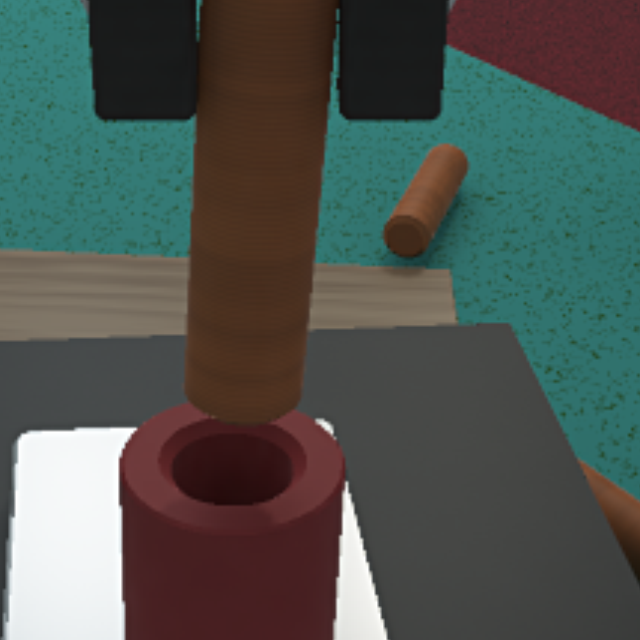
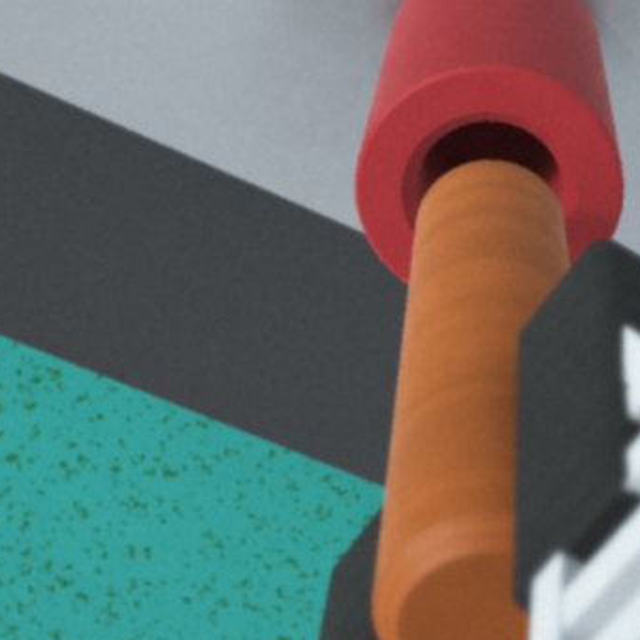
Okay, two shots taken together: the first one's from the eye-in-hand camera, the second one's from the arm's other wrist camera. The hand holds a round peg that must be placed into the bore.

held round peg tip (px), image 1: x=242, y=399
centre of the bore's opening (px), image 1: x=232, y=459
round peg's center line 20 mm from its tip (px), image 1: x=255, y=213
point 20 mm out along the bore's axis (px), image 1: x=236, y=283
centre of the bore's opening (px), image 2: x=489, y=195
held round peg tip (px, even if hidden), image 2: x=490, y=222
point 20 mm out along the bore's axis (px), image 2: x=485, y=316
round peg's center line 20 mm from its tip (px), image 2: x=491, y=349
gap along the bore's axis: 6.9 mm
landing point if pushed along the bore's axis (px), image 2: x=491, y=185
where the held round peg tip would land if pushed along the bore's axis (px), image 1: x=240, y=457

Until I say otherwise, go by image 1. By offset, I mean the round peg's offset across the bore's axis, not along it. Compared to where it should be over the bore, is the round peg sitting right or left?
right

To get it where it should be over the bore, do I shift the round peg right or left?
left

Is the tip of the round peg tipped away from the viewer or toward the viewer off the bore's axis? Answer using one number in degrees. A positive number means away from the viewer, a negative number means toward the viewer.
0

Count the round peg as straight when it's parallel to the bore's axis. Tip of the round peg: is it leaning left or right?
Left.

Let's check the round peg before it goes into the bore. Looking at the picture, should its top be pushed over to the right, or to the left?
Left

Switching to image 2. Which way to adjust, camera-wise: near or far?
Far.

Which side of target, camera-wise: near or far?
Near.
